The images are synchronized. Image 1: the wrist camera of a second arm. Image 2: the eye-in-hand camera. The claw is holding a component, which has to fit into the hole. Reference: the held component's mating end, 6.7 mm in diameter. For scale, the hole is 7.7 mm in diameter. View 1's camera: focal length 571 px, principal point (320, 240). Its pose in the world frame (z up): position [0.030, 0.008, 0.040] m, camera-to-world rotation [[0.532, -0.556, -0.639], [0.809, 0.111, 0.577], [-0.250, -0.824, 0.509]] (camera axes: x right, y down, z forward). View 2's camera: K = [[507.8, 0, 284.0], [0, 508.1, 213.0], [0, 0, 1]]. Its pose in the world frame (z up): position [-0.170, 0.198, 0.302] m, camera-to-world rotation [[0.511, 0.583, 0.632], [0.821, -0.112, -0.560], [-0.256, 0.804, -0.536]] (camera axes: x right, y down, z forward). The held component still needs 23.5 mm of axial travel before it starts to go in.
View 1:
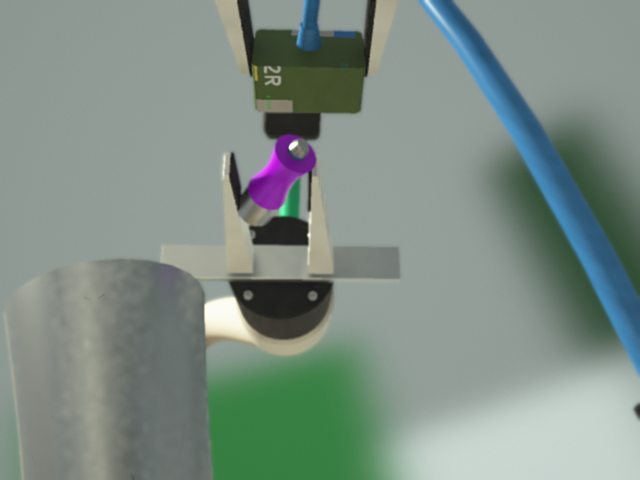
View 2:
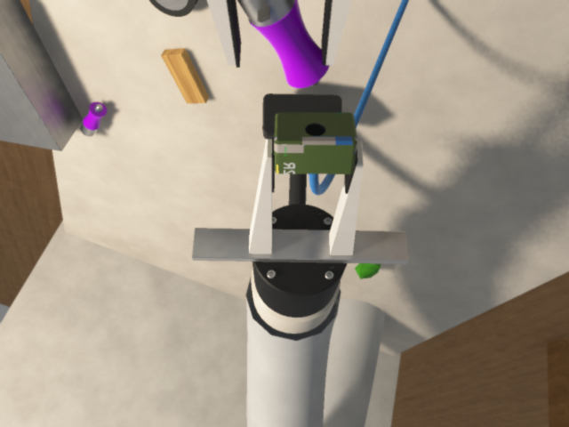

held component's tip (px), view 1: (303, 143)
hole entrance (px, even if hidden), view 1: (308, 91)
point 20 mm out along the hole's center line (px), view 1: (307, 142)
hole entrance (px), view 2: (315, 129)
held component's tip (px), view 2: (314, 81)
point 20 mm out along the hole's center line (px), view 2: (317, 84)
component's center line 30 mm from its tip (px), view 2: (276, 14)
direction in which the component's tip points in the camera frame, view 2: [0.43, 0.47, 0.77]
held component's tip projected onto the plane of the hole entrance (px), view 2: (311, 135)
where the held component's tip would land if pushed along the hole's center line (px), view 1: (303, 84)

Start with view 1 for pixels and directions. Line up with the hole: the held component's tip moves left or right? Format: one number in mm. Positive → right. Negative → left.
1.4

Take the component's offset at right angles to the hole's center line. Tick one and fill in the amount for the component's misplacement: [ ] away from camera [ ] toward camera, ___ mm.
Away from camera, 3.5 mm

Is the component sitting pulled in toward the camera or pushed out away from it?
Pushed out away from the camera, 3.5 mm.

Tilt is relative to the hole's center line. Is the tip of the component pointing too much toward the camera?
Yes

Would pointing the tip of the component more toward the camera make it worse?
Yes

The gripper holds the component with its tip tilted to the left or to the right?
The tip is tilted to the right.

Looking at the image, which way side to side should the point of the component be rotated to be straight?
Left
